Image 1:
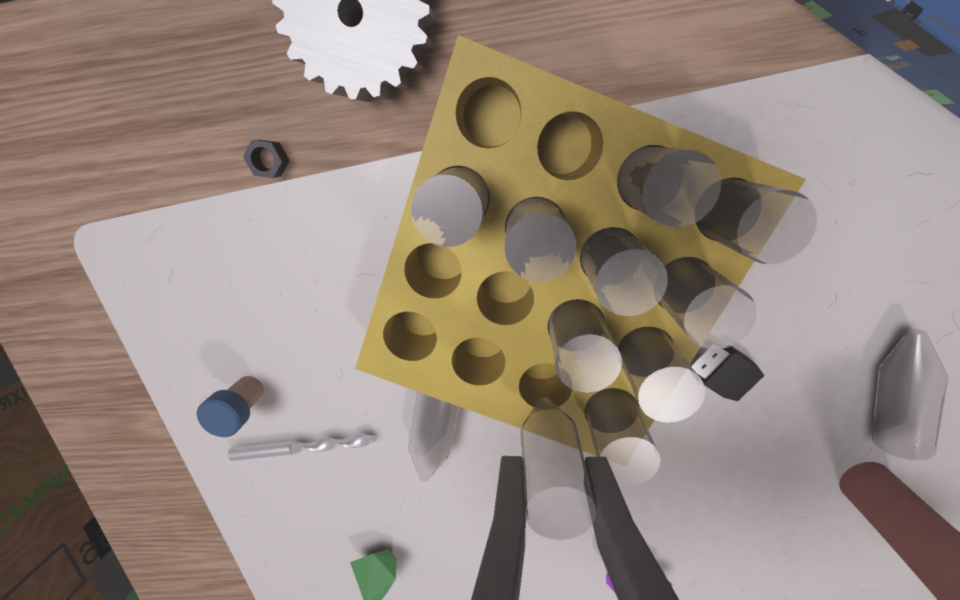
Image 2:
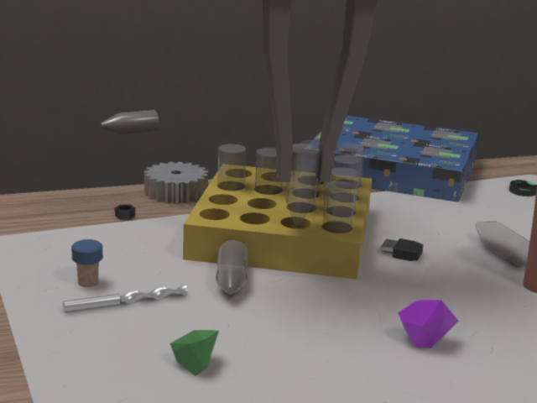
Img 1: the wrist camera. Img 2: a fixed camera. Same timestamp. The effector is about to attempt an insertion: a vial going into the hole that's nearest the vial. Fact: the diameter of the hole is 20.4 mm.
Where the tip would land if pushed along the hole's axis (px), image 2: (297,226)
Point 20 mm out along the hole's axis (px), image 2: (297,194)
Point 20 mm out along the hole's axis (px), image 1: (549,418)
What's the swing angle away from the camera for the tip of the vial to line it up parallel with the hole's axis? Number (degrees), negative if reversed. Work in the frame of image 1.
1.8
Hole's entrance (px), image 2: (295,222)
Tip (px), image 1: (544,402)
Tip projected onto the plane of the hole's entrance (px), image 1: (544,400)
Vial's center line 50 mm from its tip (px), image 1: (559,508)
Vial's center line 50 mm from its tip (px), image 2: (304,151)
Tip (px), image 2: (297,223)
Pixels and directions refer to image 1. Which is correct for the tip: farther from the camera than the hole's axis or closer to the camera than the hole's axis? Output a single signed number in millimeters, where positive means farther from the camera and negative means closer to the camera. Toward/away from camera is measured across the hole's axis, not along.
5.8
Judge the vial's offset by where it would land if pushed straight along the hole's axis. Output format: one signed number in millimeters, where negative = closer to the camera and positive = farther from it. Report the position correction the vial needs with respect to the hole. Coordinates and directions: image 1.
-5.8
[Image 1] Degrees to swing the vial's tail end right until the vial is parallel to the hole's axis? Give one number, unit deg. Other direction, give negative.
-1.1
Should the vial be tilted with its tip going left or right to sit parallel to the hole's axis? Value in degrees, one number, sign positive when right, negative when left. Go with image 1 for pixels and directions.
1.1
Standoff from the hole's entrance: 1.9 mm
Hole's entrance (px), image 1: (545,386)
